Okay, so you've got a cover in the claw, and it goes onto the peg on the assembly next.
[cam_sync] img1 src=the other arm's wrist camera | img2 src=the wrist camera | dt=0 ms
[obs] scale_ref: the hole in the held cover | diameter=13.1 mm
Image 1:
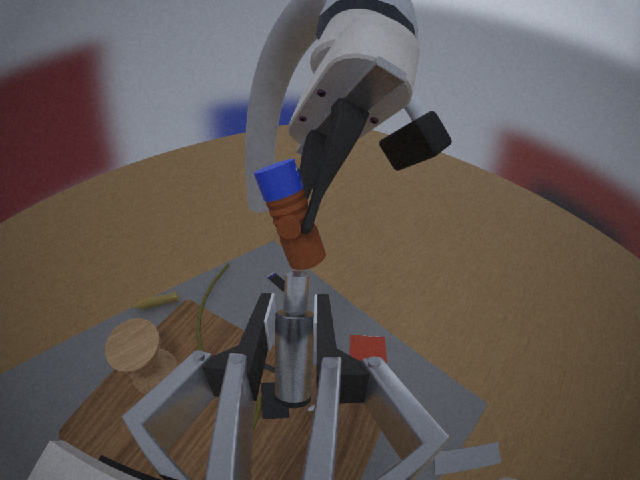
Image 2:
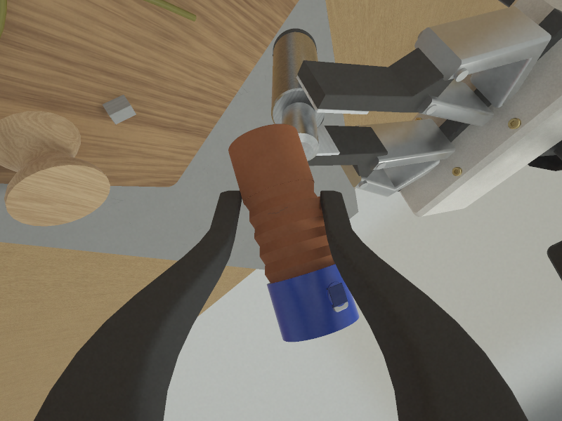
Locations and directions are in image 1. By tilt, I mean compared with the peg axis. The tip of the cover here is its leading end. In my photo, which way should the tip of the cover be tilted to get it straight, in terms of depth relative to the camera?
Toward the camera
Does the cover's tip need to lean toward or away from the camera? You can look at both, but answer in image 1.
It needs to lean toward the camera.
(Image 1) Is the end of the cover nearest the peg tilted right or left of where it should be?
right
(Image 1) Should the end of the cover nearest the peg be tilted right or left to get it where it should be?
left
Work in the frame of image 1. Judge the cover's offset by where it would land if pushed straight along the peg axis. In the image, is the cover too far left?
No
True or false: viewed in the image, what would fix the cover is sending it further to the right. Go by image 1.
False
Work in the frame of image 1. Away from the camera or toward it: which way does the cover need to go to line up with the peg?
toward
